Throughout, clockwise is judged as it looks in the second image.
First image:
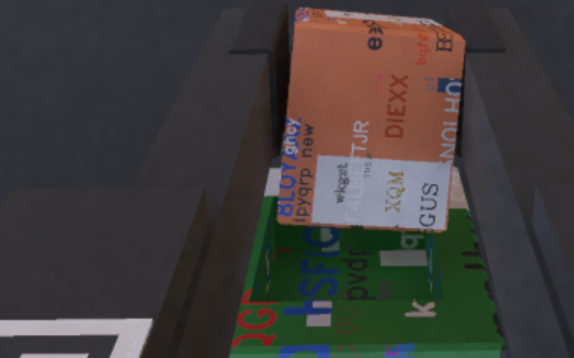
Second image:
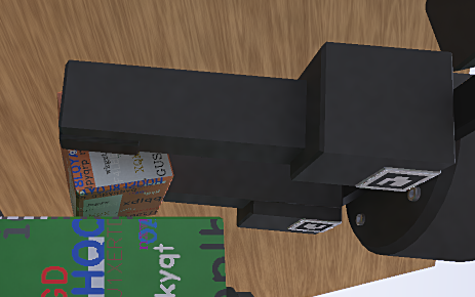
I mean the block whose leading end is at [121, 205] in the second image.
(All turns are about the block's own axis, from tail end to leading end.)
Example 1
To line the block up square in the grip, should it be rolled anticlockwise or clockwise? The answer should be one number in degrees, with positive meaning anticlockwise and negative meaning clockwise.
5
